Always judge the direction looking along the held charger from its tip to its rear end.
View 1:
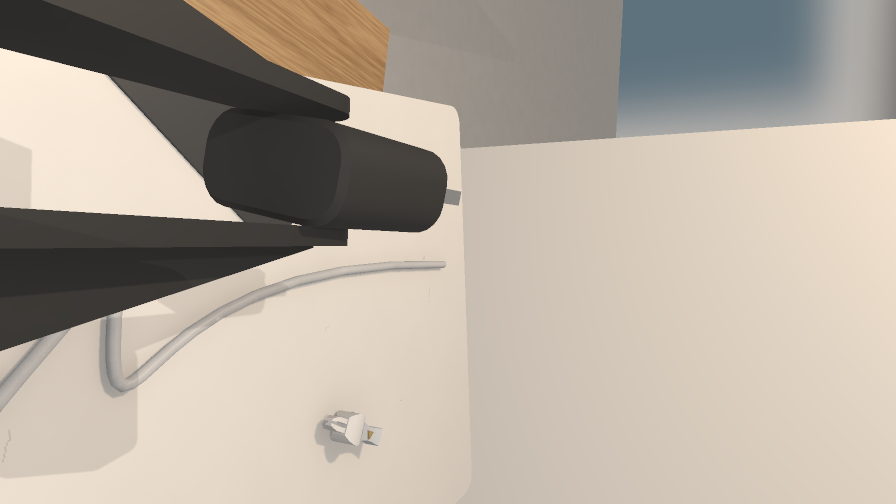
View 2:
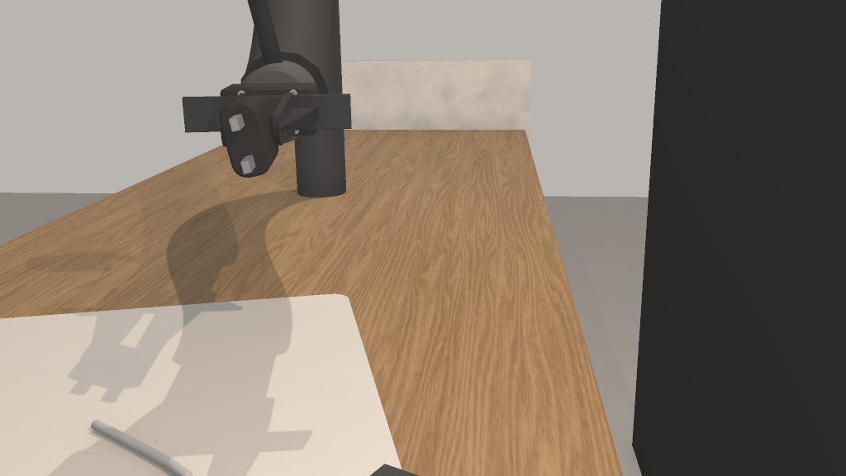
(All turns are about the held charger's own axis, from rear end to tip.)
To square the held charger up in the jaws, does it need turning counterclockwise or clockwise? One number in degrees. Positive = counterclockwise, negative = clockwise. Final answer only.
-11
